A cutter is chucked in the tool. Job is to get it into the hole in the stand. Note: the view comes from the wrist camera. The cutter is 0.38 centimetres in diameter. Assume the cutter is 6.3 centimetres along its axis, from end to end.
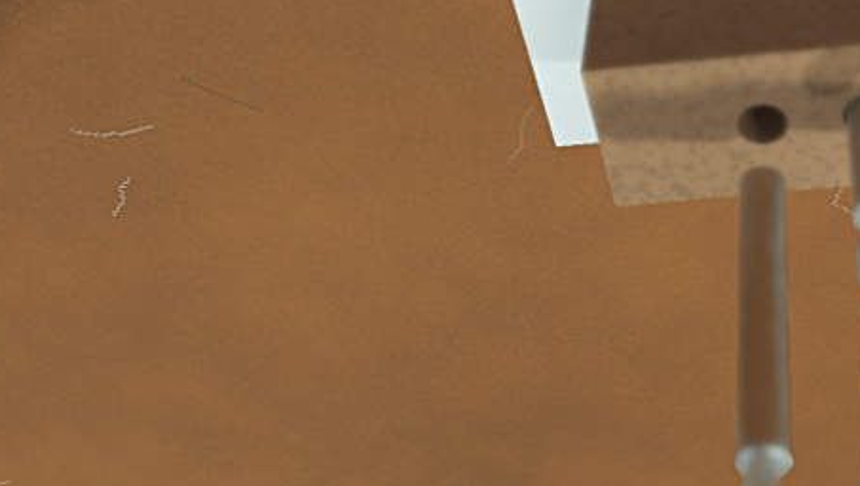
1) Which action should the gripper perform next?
It's lined up and straight, so guide it straight in.
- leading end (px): (762,180)
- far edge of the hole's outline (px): (763,144)
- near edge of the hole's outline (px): (762,104)
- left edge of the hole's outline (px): (737,124)
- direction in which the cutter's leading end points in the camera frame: [0.00, -0.72, 0.69]
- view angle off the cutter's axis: 42°
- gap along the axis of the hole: 6.7 mm
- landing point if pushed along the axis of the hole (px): (762,126)
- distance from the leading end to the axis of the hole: 0.2 mm
